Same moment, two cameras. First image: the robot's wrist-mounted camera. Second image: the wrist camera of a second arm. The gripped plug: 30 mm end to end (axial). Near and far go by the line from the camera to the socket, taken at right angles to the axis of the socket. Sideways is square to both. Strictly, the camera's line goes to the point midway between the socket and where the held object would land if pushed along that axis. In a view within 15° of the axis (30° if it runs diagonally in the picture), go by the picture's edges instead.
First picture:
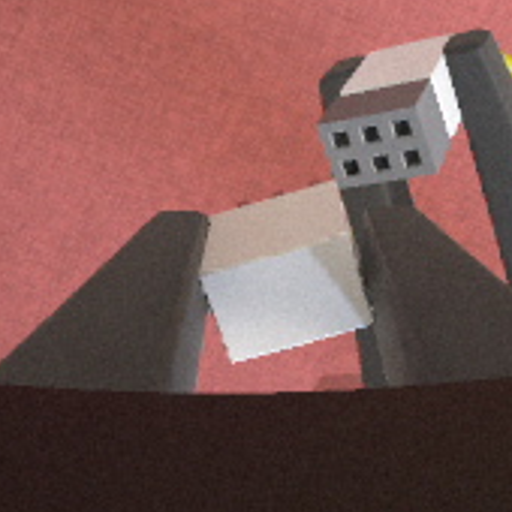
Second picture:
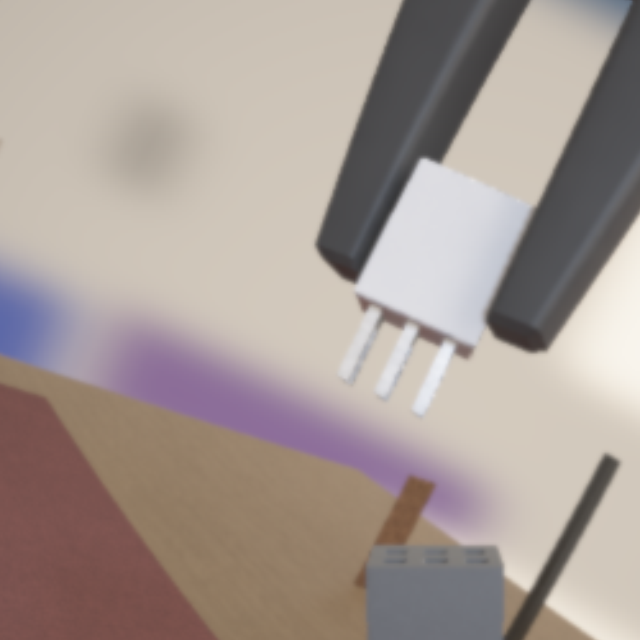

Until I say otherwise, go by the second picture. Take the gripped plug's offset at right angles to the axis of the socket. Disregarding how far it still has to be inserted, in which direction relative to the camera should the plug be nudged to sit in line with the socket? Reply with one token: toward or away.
toward

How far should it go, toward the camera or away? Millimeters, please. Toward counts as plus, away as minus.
+2 mm

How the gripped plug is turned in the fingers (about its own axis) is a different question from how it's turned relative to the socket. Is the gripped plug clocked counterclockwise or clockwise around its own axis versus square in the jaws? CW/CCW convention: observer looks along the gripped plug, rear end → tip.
counterclockwise

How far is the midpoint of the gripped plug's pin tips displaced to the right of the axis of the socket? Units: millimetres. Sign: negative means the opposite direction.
-7

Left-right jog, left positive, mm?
-7 mm

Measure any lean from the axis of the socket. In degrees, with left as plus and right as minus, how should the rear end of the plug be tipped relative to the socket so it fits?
+25°

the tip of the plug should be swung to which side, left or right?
right

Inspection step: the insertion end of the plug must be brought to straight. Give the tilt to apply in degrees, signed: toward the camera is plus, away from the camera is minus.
-6°

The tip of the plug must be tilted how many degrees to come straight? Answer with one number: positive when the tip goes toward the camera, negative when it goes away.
-6°

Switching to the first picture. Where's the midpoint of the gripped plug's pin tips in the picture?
[285, 212]

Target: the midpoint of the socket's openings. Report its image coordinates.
[375, 149]

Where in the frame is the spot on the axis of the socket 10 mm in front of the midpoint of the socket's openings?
[356, 181]

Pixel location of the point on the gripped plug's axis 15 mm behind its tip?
[286, 251]

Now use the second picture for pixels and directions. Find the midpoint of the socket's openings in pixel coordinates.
[435, 555]

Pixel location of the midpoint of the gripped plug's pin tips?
[381, 397]

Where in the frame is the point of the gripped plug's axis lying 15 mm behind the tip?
[431, 292]

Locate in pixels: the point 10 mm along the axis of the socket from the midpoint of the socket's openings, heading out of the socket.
[435, 477]

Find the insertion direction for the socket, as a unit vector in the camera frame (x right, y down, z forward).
[0.00, 1.00, 0.08]

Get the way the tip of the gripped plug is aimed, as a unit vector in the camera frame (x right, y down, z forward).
[-0.42, 0.90, -0.05]

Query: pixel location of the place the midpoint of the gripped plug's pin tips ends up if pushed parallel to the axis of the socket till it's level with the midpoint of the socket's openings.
[382, 552]

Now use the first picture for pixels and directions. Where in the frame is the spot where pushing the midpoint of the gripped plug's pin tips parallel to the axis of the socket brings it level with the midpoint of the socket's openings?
[331, 146]
